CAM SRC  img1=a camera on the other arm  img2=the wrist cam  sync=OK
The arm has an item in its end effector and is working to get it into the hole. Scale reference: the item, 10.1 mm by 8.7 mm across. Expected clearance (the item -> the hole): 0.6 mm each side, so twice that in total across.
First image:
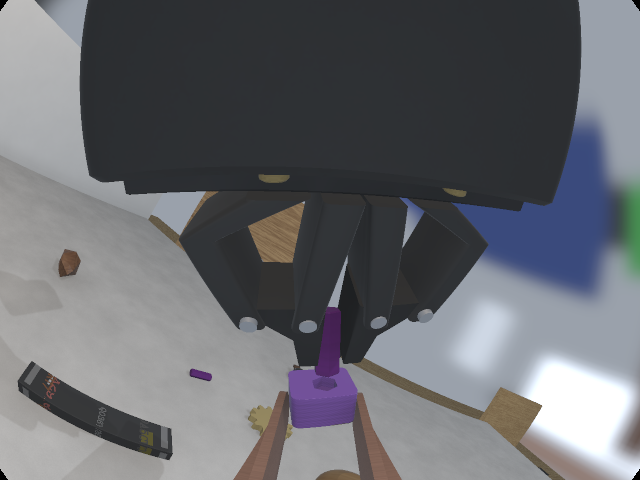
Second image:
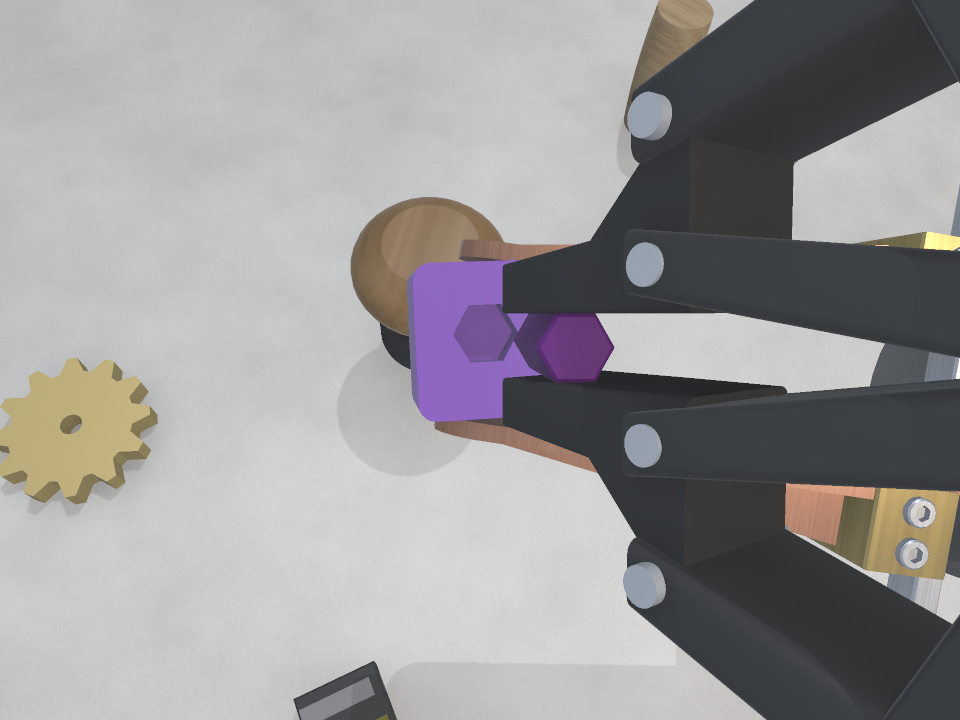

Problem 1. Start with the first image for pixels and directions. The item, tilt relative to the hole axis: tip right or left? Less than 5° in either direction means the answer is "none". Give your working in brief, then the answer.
Tip at (326, 371)
20 mm back along its center line: (327, 323)
If it were straight, that would be at (328, 325)
The difference has a component of 1.3 px left
At about 2.8 px/mm, that's 1.3 / 2.8 = 0.5 mm
Its rear end leans asin(0.5 / 20) = 1° that way, so its tip points right
Answer: none
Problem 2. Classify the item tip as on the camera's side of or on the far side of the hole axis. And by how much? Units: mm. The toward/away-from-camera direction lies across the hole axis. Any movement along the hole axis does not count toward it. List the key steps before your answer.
Tip at (326, 371), hole at (324, 383)
Gap along the axis ≈ 11.3 mm
Pushed straight in, it lands at (325, 394)
Its miss has a component of 10.5 px towards the camera
Scale that way ≈ 1.37 px/mm
Offset = 10.5 / 1.37 = 7.7 mm
Answer: 7.7 mm to the camera's side
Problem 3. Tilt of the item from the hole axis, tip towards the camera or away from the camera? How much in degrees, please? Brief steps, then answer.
Tip at (326, 371)
20 mm back along its center line: (327, 323)
If it were straight, that would be at (328, 325)
The difference has a component of 1.7 px away from the camera
At about 1.03 px/mm, that's 1.7 / 1.03 = 1.7 mm
Its rear end leans asin(1.7 / 20) = 5° that way, so its tip points towards the camera
Answer: 5° towards
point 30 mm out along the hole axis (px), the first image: (327, 320)
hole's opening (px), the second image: (485, 333)
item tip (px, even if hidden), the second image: (544, 339)
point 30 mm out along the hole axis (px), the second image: (522, 338)
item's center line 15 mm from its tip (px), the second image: (561, 344)
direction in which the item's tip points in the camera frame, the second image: [-0.07, -0.07, 1.00]
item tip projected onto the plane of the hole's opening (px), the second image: (528, 337)
